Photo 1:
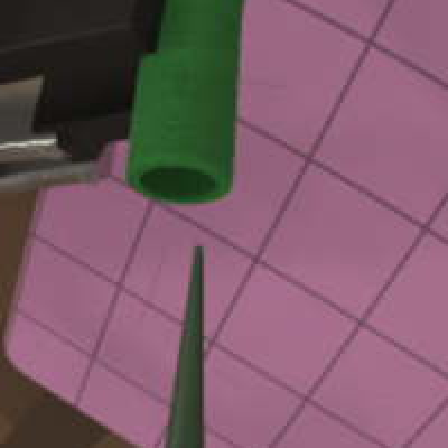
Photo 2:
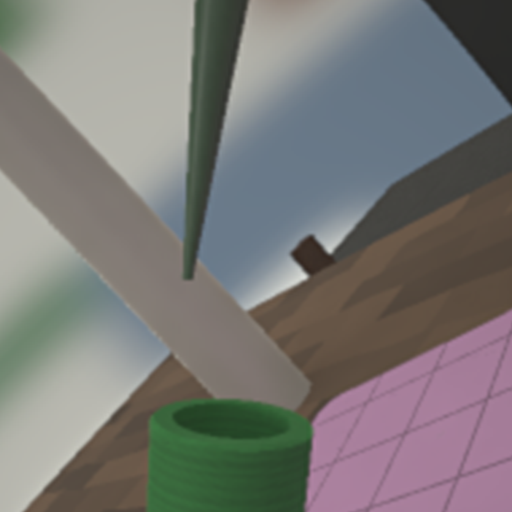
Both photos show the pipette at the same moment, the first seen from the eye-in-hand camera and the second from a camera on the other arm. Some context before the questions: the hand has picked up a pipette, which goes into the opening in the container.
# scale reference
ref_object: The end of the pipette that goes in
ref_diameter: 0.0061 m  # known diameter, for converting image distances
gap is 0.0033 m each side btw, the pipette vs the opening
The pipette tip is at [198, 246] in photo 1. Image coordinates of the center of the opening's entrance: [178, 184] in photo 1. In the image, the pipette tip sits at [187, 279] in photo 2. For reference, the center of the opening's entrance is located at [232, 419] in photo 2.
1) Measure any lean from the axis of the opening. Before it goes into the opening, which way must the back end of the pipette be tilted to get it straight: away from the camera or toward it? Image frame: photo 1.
The back end must be tilted 3° toward the camera.
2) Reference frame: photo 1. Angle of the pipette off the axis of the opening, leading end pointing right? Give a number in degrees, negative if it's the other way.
0
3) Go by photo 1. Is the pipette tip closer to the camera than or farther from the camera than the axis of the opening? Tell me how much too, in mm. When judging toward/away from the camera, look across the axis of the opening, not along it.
9.0 mm closer
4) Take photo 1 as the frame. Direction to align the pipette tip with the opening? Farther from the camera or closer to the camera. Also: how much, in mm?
9.0 mm farther
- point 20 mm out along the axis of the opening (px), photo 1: [168, 303]
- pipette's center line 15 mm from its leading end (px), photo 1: [191, 350]
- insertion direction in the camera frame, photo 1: [0.08, -0.97, 0.21]
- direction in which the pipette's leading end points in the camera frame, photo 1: [0.07, -0.99, 0.15]
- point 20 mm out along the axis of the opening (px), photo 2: [245, 230]
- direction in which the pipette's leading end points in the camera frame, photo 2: [-0.12, 0.96, 0.27]
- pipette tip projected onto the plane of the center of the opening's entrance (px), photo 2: [181, 396]
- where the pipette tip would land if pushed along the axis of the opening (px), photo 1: [205, 161]
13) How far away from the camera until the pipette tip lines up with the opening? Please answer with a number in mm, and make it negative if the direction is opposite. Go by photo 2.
-7.8
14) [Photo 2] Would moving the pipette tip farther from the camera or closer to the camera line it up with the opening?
closer
